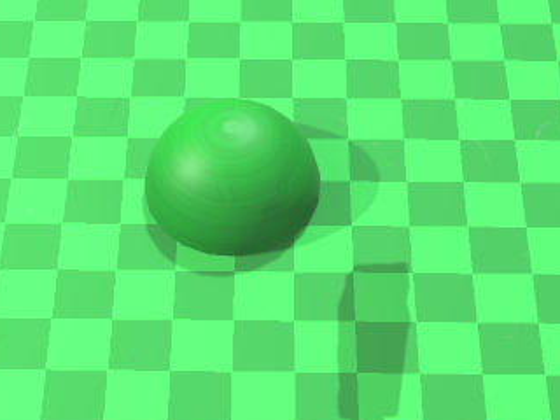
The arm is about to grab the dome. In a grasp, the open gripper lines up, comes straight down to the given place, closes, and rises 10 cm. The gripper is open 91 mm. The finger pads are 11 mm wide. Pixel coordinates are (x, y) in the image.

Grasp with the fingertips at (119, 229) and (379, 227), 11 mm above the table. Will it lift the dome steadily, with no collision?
No
